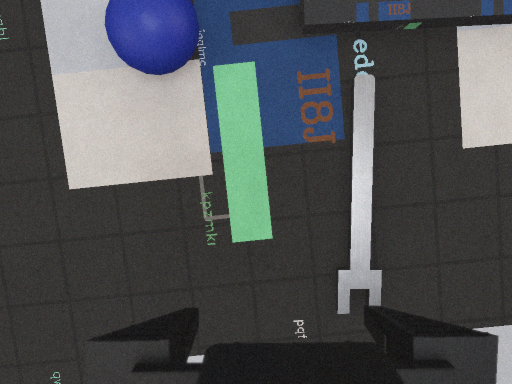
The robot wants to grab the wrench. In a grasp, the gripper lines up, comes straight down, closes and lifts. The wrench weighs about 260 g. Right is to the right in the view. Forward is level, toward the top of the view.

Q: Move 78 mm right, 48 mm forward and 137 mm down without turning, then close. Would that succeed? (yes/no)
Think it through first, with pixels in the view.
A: Open fingertips: (320, 187) and (413, 186)
Their height above the table: 5 mm
Way in: clear.
The fingers overlap it by 4 mm from their tips.
Width at the pads: 15 mm
Once gripped, the pads press on it head-on.
Weight: about 260 g
Center of mass: (359, 208), 18 mm horizontally from the middle of where it's gripped
The pads can hold that.
Answer: yes

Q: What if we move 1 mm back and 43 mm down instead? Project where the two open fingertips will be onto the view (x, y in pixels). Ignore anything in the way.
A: (210, 286) and (342, 284)

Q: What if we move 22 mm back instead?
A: (199, 362) and (362, 360)
